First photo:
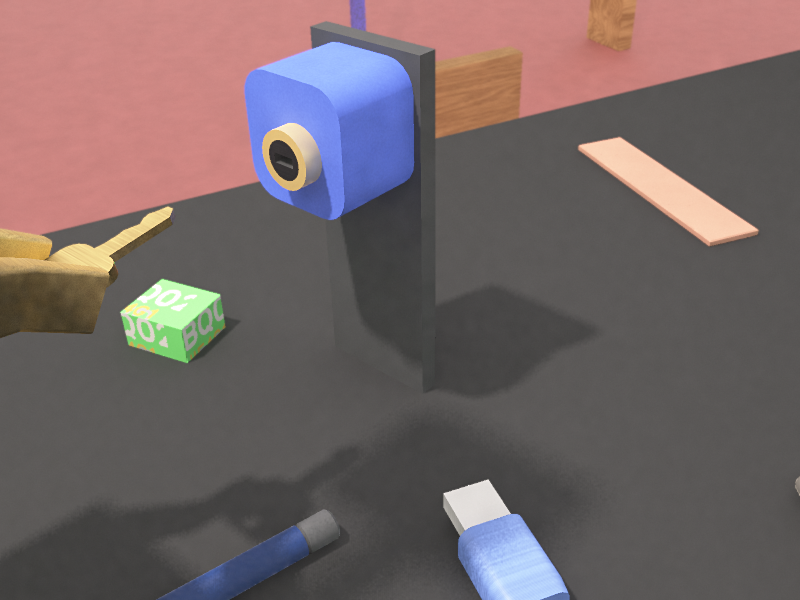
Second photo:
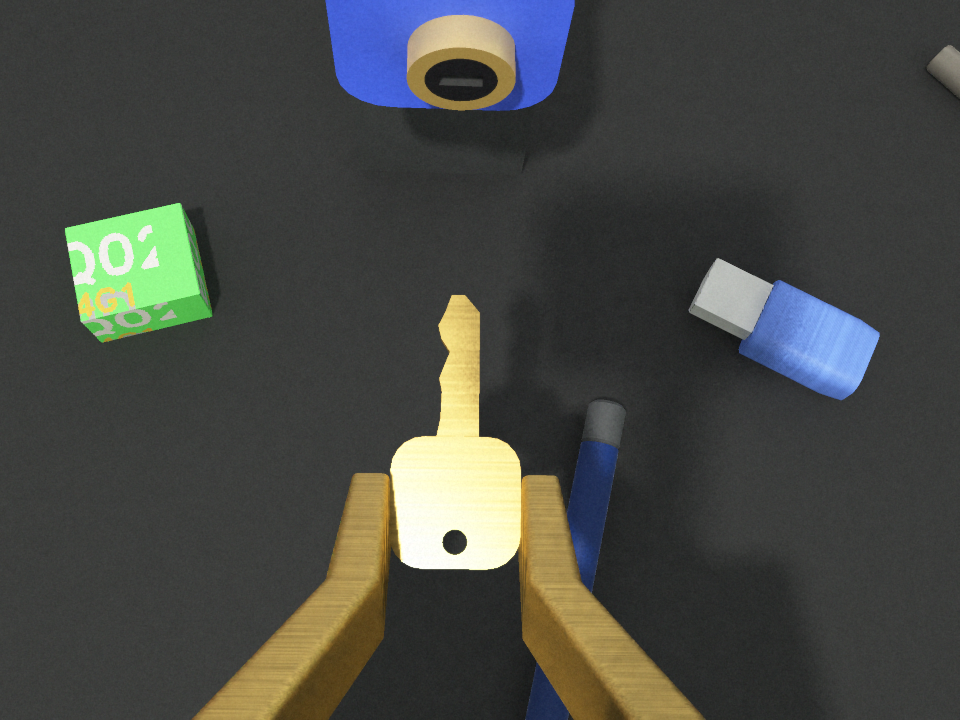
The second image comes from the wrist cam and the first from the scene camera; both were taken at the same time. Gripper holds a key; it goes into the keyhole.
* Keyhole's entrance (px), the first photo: (283, 160)
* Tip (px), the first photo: (171, 211)
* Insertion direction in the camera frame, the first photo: [0.66, -0.43, 0.61]
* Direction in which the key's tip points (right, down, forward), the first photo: [0.65, -0.55, 0.52]
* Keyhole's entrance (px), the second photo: (461, 80)
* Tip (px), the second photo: (458, 296)
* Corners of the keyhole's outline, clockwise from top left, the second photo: (439, 74), (483, 76), (482, 86), (438, 85)
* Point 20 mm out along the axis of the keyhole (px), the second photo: (459, 179)
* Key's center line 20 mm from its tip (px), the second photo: (456, 415)
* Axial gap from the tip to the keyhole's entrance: 41.8 mm
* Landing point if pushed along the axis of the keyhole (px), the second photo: (461, 80)
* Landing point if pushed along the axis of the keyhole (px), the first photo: (283, 160)
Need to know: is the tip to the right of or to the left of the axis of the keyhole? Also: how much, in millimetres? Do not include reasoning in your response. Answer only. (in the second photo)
0.0 mm
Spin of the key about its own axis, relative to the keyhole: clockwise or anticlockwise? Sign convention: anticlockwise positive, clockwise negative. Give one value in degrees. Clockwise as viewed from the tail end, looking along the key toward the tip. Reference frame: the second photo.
1.8
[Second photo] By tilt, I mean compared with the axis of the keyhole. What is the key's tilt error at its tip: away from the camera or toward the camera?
The tip is off by 8.6° toward the camera.
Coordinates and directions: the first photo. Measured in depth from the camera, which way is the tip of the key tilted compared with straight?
Toward the camera
